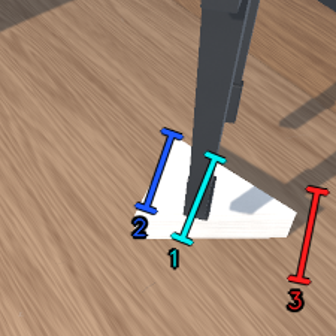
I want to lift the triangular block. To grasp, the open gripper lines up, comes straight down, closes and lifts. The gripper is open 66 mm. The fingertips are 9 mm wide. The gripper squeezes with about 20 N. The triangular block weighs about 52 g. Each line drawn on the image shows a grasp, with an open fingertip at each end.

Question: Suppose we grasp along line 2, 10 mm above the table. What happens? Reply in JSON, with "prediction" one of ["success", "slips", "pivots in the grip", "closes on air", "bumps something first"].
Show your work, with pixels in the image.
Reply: Open fingertips: (146, 208) and (172, 133)
Way in: a finger hits the triangular block at (152, 204).
Answer: {"prediction": "bumps something first"}
